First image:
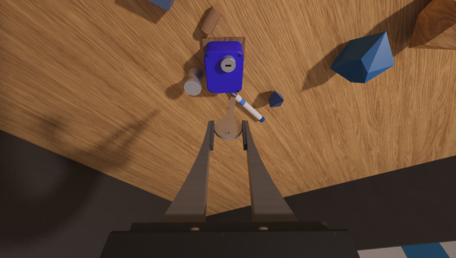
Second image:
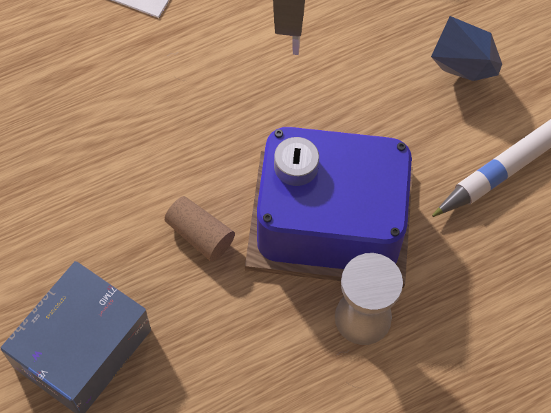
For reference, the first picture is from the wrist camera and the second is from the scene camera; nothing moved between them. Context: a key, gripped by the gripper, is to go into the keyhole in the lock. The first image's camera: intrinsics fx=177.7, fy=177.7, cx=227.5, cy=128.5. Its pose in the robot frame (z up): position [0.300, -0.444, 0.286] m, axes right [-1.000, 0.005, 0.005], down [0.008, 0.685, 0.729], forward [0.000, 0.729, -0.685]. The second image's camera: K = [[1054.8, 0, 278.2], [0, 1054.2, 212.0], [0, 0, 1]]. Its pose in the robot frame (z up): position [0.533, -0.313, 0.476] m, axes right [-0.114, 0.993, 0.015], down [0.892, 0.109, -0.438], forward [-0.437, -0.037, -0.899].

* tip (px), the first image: (231, 97)
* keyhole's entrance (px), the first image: (228, 65)
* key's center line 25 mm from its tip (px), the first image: (230, 113)
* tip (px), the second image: (295, 52)
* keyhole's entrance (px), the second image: (296, 156)
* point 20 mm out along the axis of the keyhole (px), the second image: (298, 133)
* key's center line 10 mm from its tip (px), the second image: (296, 39)
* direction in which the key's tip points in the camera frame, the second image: [0.00, 0.35, 0.94]
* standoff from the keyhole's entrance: 76.7 mm
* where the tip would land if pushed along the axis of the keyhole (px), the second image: (290, 148)
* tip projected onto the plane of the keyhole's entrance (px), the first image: (230, 63)
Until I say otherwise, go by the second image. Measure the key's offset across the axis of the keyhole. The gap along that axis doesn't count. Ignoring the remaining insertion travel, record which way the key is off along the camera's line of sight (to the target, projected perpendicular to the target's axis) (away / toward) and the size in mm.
Away, 3.7 mm
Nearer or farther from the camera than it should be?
farther
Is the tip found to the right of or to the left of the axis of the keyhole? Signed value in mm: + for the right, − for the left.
-2.9
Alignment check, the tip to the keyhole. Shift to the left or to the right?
right
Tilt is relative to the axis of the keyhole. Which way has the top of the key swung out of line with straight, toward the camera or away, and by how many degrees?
Toward the camera, 5°
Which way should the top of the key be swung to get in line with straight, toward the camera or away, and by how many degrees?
Away from the camera, 5°
